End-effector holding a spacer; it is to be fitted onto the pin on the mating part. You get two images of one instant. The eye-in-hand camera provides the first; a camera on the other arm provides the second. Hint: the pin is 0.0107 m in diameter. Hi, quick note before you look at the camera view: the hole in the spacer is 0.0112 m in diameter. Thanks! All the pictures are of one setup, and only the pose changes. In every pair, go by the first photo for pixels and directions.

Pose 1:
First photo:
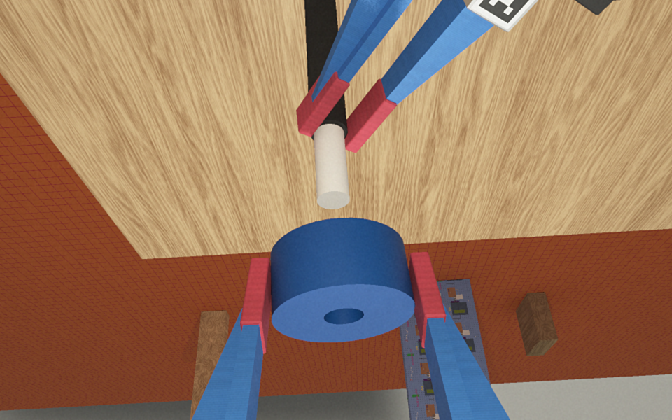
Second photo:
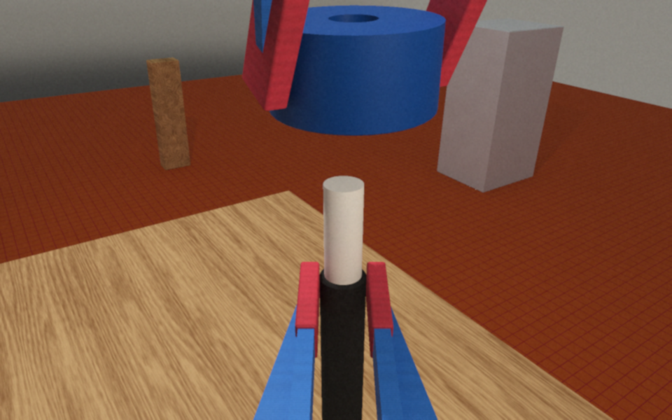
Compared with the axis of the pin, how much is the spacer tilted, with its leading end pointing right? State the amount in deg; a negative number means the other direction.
-1.8

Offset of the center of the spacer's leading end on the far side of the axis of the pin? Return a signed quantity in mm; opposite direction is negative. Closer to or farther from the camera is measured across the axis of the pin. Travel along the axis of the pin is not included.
-3.8

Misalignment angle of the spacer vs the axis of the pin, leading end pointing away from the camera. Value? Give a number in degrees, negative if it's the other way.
1.8

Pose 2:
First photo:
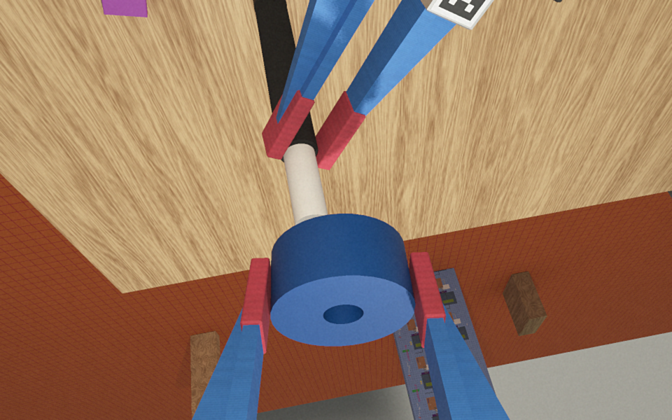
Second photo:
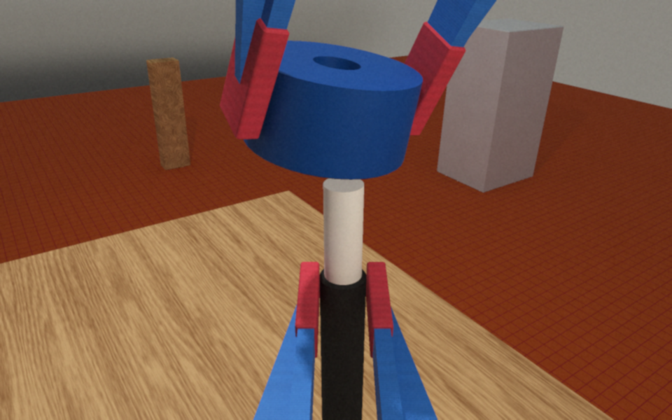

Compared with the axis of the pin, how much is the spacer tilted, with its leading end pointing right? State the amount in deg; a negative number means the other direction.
6.0

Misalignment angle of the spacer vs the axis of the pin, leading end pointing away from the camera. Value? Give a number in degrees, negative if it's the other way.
7.1
